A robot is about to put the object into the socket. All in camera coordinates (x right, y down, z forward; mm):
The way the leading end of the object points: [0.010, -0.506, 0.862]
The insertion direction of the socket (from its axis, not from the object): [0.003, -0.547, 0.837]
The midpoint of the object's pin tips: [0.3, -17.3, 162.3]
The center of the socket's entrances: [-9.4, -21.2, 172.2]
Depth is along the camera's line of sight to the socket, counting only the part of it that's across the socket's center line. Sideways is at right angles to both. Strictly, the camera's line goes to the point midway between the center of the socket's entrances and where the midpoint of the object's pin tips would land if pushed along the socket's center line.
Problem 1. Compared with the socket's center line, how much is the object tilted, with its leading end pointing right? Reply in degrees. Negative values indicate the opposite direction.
0.5

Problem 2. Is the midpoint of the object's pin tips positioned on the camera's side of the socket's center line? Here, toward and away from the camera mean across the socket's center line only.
Yes

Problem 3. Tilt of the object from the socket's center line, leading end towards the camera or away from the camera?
Away

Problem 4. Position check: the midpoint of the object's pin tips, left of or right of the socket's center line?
Right
